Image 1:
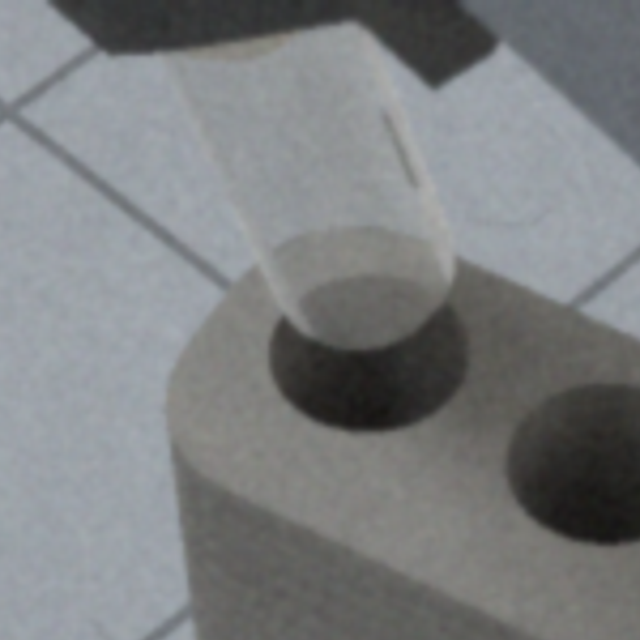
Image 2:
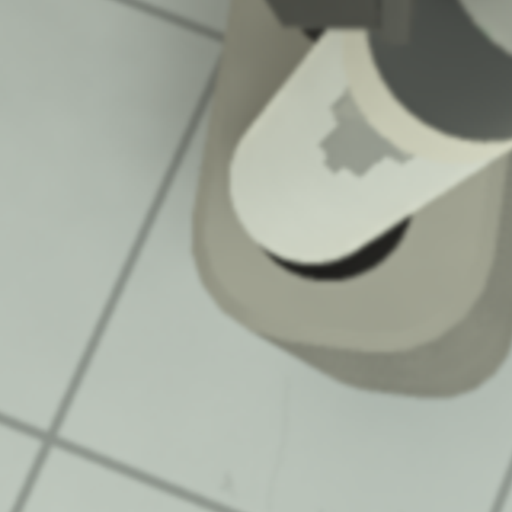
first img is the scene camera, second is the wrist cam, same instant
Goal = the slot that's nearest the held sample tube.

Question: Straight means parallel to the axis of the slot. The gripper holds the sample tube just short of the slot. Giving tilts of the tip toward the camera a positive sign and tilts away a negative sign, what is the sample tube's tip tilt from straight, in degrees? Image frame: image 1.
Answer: -16°

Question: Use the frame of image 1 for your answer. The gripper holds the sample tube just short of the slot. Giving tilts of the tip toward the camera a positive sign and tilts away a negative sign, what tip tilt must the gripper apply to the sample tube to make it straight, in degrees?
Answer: +16°

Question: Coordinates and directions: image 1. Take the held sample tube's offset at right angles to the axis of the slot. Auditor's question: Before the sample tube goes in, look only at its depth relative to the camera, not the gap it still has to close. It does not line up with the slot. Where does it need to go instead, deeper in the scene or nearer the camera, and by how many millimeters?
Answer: Nearer the camera, 0.7 mm

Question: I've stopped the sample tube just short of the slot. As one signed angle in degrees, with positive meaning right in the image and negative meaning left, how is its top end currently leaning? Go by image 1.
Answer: -8°

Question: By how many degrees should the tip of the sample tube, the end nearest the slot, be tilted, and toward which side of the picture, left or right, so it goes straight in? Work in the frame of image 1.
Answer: 8° to the left

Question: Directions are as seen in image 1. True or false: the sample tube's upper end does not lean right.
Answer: true
